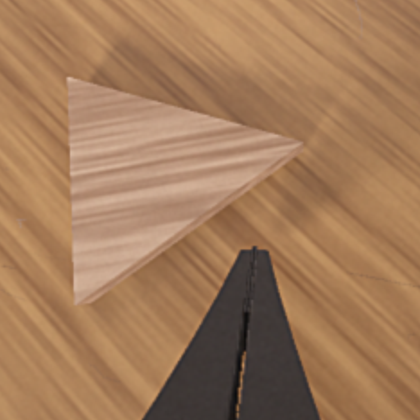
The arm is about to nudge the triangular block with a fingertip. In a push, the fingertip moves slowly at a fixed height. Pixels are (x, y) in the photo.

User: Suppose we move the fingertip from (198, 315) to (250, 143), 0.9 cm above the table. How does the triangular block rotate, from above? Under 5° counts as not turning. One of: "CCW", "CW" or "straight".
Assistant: CCW

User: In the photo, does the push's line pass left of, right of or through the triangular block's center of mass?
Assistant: Right of it

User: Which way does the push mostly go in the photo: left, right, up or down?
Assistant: up
